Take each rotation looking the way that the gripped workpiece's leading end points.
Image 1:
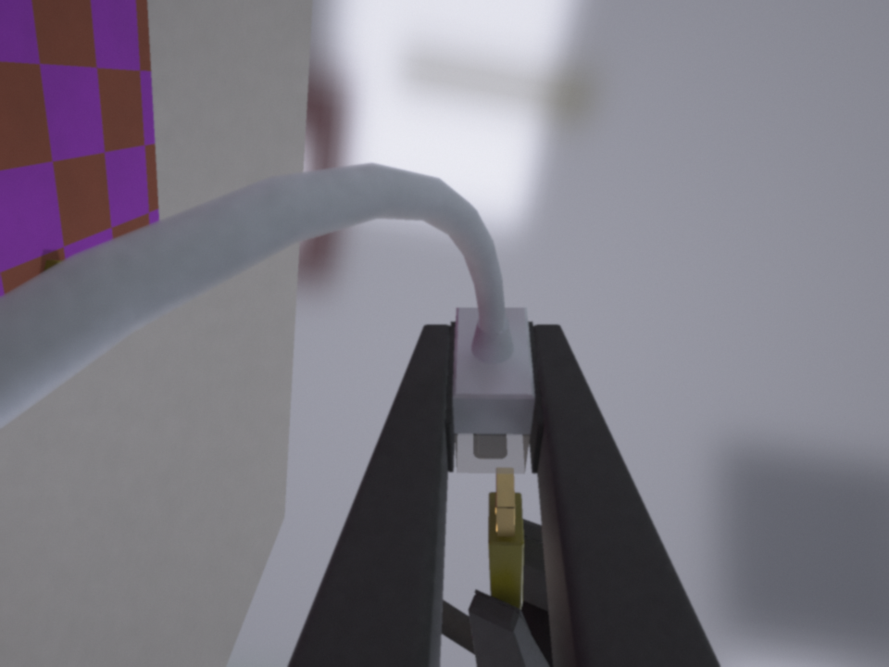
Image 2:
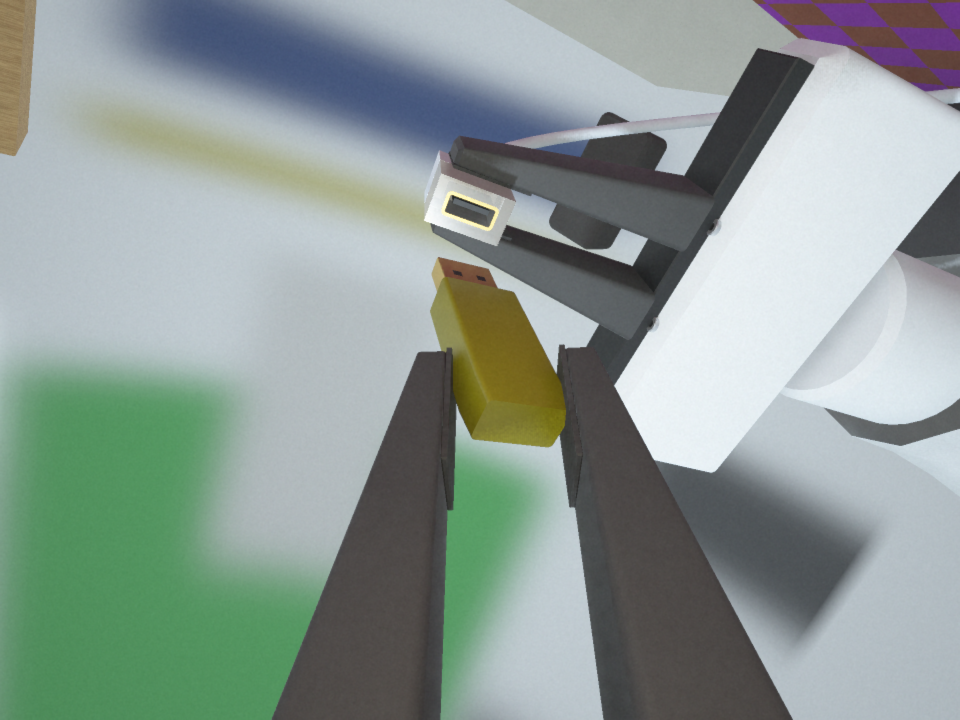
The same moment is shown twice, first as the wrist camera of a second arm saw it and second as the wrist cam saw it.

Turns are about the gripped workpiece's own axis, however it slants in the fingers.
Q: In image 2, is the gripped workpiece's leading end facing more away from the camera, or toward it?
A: Away
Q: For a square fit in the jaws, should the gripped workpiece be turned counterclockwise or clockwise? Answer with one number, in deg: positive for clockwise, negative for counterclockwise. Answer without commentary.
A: -23
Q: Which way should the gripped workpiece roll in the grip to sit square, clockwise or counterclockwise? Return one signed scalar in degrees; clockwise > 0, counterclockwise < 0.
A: -23
